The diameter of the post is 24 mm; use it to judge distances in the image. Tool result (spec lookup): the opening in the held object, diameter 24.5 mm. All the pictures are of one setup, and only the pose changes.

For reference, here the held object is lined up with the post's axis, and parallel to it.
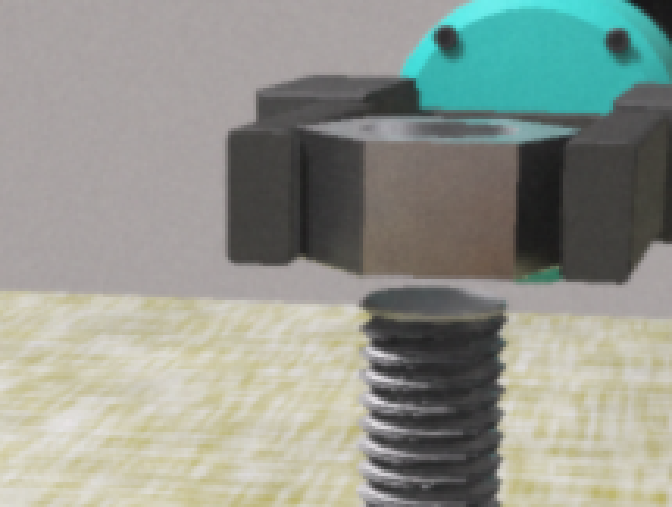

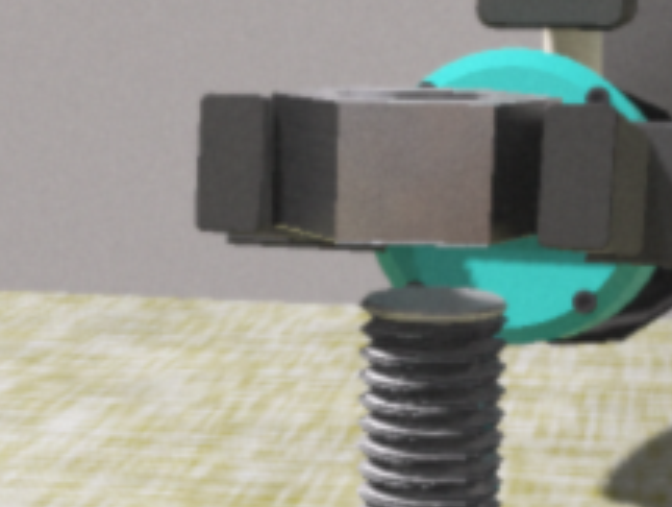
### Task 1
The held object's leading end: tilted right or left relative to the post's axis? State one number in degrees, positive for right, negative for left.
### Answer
0
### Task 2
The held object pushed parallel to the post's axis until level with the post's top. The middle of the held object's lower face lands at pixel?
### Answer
[409, 301]

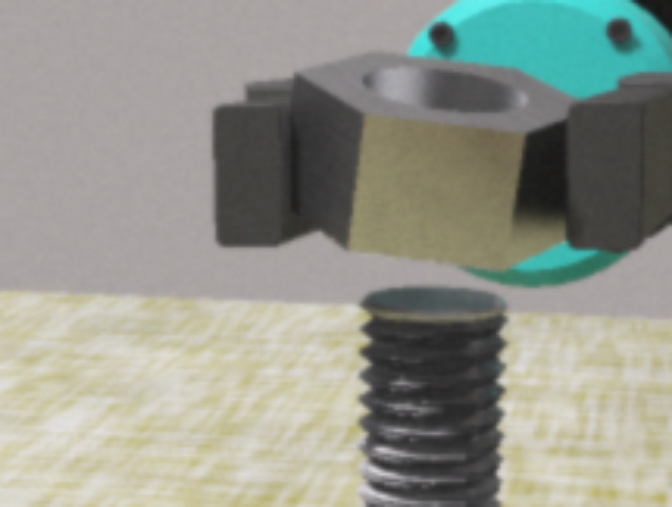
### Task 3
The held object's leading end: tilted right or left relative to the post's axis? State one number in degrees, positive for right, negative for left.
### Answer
-6
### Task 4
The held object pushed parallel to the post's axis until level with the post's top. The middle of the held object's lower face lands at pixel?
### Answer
[423, 311]

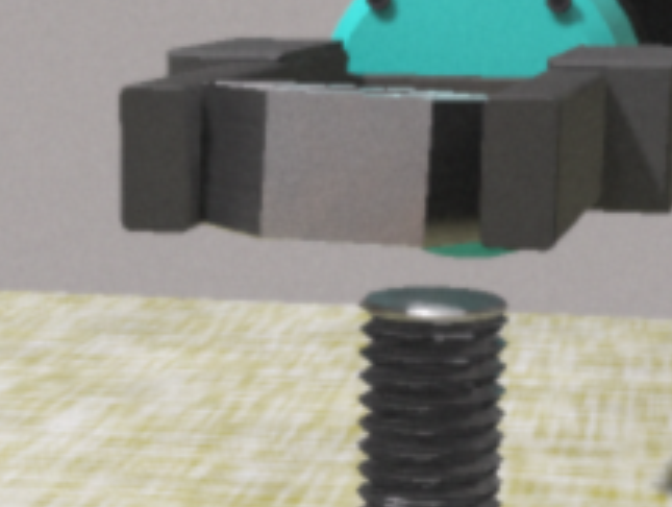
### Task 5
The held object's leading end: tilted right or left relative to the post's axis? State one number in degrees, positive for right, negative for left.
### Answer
-2
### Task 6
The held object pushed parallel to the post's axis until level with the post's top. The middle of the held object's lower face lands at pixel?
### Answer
[343, 322]

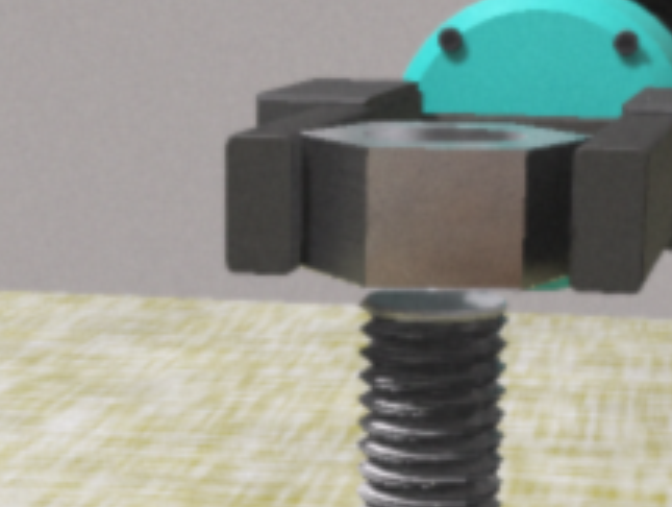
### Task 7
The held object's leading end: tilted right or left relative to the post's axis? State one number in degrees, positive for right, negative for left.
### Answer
0
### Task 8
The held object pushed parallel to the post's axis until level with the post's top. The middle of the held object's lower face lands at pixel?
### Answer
[439, 309]
